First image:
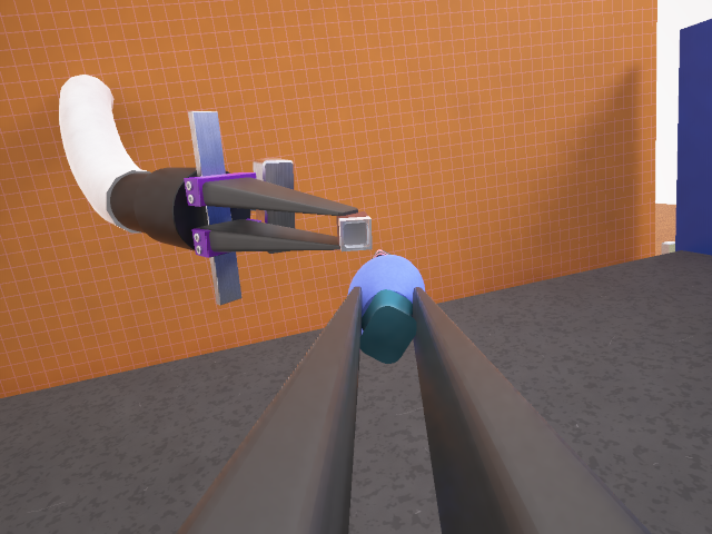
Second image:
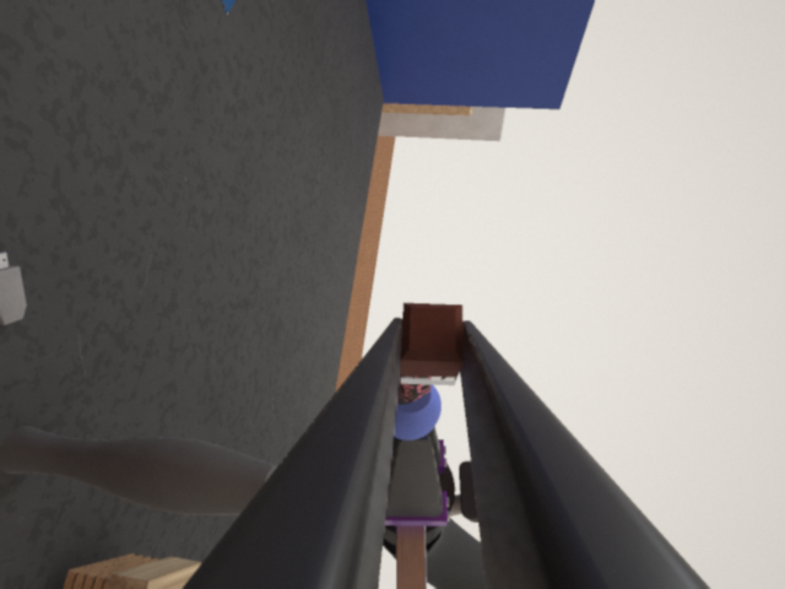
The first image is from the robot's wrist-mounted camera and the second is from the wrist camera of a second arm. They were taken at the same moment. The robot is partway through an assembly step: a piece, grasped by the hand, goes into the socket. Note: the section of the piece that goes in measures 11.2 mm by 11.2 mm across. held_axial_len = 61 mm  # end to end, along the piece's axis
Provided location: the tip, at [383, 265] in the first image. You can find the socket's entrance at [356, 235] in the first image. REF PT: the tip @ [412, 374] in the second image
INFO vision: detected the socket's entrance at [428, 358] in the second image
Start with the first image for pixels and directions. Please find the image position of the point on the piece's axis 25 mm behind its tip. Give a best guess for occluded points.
[385, 287]
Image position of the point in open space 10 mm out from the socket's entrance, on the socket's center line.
[359, 240]
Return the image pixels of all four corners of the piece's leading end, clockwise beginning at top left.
[379, 249], [400, 261], [388, 281], [367, 270]
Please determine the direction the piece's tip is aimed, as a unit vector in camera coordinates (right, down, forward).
[0.04, -0.28, 0.96]
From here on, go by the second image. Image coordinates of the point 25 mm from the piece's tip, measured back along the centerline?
[411, 400]
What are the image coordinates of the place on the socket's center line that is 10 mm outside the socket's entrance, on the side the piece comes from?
[426, 368]
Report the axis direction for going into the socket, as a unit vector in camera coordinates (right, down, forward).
[-0.02, -0.41, -0.91]
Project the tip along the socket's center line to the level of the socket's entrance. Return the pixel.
[414, 338]
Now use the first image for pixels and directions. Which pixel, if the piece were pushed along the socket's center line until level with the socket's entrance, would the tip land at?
[369, 242]
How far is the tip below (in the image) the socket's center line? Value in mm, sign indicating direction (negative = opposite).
4
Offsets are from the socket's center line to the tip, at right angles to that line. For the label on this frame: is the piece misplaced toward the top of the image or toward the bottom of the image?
Bottom
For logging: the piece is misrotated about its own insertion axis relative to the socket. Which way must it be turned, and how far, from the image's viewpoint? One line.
counterclockwise 31 degrees
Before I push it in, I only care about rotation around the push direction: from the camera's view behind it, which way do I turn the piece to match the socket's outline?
Counterclockwise
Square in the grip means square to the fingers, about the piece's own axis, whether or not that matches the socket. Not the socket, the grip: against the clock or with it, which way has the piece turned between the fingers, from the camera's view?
with
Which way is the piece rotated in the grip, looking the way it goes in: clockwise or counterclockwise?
clockwise
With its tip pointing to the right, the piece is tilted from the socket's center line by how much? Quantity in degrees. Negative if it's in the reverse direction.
9
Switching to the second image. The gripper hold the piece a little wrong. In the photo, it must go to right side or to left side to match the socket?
Right side
